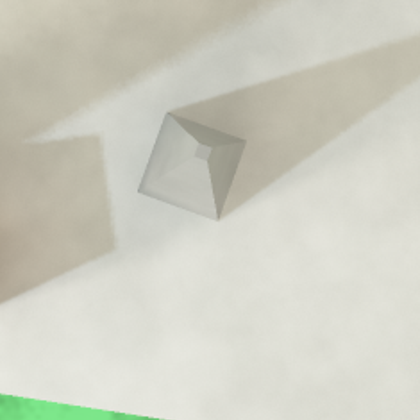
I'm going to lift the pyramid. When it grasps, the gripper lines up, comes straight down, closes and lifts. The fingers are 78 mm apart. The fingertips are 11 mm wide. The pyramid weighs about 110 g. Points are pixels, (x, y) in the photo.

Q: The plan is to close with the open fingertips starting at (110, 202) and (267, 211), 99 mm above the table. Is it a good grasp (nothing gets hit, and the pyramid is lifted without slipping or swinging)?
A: No
